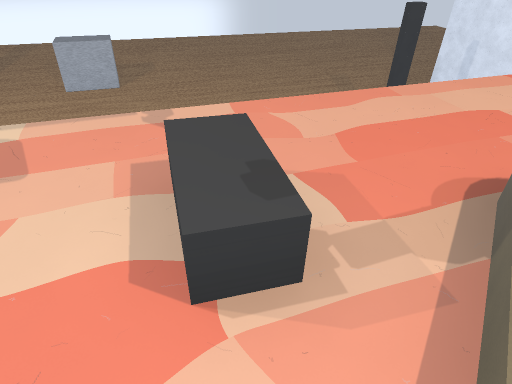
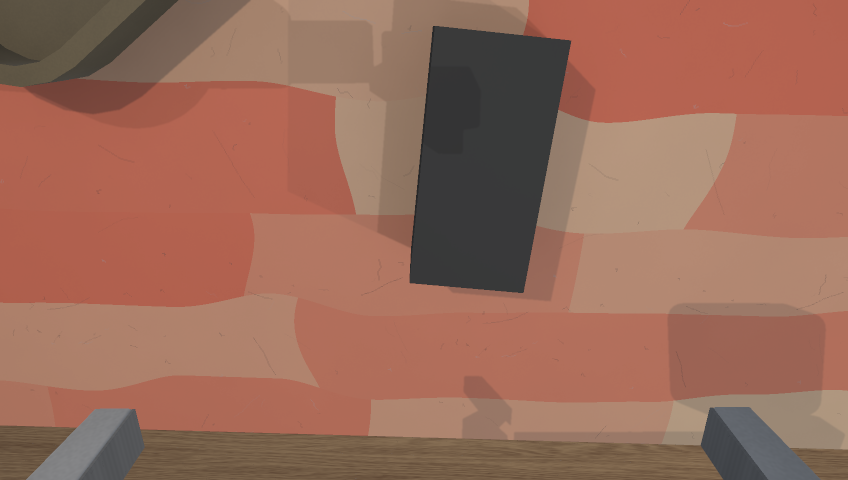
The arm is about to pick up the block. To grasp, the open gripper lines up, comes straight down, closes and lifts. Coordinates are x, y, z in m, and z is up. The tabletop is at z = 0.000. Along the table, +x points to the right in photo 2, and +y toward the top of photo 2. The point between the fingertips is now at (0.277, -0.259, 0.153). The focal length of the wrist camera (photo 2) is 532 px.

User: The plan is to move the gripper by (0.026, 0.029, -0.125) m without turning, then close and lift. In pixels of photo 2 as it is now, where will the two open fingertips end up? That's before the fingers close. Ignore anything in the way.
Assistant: (350, 144) and (627, 143)

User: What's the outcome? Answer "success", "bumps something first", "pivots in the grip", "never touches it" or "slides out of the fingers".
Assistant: success

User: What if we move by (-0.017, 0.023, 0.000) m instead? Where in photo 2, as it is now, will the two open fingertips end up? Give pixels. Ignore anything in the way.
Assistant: (14, 322) and (632, 320)

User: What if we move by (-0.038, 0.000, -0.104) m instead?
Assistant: (174, 232) and (464, 232)

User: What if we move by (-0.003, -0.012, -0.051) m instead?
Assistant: (226, 338) and (599, 337)

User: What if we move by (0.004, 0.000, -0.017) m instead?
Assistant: (198, 374) and (686, 372)
